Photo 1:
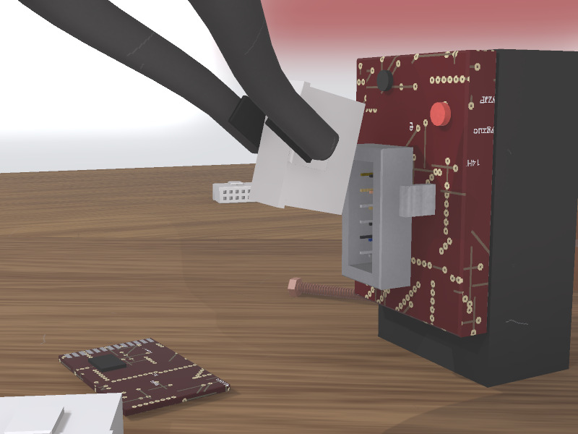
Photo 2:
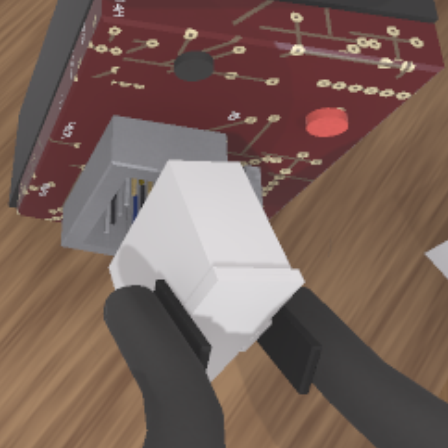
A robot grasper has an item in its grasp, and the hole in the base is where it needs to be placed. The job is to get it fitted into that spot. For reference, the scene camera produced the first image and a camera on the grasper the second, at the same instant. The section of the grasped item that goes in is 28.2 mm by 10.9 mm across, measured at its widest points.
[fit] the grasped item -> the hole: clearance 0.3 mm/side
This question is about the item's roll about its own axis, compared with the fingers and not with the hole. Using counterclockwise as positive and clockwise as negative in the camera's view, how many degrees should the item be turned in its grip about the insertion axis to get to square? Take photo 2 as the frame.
+3°

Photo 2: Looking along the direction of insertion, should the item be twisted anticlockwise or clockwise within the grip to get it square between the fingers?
anticlockwise

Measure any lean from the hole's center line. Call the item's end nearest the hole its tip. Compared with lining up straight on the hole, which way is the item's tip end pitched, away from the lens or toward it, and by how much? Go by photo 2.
Away from the lens, 9°

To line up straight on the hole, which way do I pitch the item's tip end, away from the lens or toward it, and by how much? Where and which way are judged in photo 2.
Toward the lens, 9°

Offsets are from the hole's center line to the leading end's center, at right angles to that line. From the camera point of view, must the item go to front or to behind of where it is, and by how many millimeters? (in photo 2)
To behind, 14.7 mm

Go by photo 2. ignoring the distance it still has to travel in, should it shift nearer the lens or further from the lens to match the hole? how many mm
further from the lens, 14.7 mm

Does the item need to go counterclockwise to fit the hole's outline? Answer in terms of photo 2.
Yes

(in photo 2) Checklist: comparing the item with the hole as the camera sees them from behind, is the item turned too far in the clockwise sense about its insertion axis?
Yes

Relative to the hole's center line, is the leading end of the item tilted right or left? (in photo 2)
left
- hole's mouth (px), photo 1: (360, 215)
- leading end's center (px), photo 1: (339, 157)
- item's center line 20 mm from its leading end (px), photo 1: (280, 143)
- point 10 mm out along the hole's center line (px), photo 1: (327, 218)
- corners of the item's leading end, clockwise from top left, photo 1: (336, 101), (366, 104), (342, 215), (313, 207)
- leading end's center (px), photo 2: (168, 217)
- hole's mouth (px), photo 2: (134, 218)
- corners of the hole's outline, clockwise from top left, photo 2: (126, 177), (196, 189), (140, 254), (82, 243)
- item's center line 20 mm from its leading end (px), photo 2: (209, 328)
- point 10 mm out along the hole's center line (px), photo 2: (132, 268)
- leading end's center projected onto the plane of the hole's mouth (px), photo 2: (168, 180)
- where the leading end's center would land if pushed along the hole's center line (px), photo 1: (362, 156)

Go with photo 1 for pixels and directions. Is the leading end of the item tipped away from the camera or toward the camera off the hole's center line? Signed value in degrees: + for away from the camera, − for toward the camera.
14

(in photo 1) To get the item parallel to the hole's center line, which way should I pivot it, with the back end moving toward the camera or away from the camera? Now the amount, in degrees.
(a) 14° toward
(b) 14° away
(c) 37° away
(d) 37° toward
b
